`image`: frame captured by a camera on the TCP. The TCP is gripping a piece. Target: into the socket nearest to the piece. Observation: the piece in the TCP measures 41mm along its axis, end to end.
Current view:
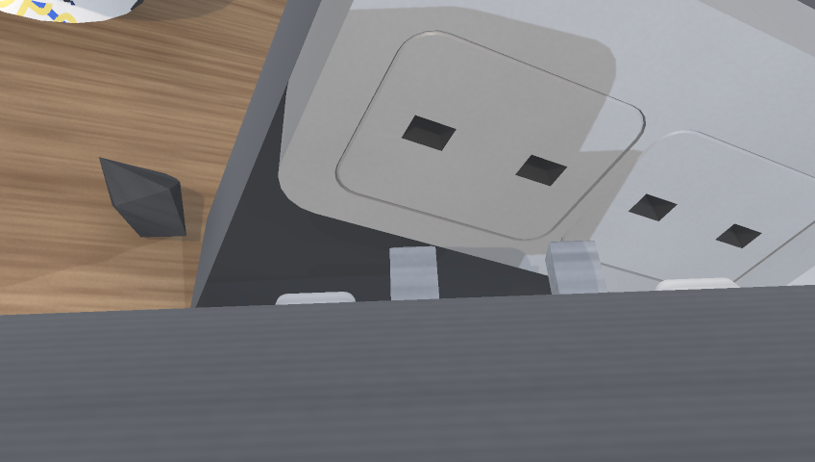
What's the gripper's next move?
Swing the piece's tail end 3 degrees towards the camera, pivoting on its leading end. Turn it 26 degrees clockwise, as seen from its tail end. Move the piece 2 mm right and 5 mm away from the camera. Then push it straight in.
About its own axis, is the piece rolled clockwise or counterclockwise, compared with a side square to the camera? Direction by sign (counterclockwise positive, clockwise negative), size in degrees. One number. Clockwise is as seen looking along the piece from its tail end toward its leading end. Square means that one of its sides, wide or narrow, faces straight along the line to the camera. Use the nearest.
-9
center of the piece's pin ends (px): (490, 250)
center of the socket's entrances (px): (486, 152)
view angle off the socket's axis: 44 degrees
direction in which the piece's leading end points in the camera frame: [-0.03, -0.80, 0.60]
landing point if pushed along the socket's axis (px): (471, 134)
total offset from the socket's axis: 5 mm
